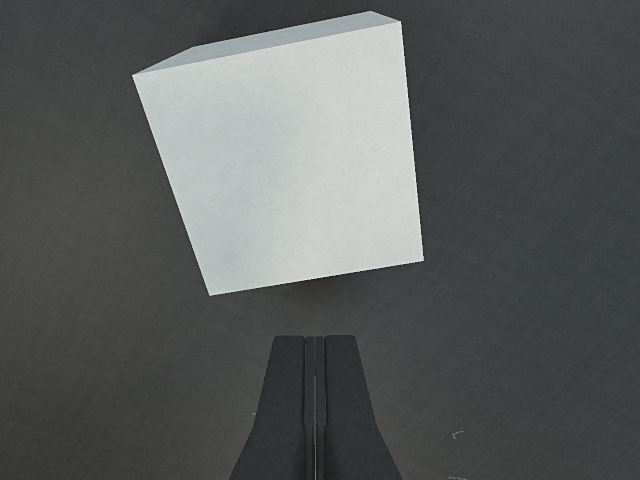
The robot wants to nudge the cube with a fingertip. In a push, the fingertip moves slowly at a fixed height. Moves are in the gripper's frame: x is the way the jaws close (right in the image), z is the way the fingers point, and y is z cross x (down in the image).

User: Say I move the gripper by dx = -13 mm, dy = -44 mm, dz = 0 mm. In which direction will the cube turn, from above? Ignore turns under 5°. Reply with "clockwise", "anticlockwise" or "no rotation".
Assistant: clockwise
